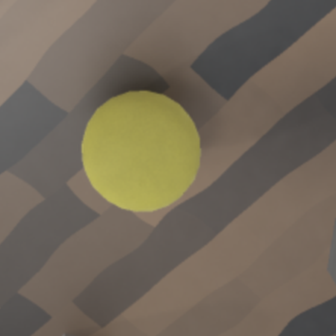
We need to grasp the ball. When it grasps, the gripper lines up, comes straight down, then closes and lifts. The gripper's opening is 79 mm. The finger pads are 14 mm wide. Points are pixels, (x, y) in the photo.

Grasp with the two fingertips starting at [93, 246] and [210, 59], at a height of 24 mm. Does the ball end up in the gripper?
Yes.
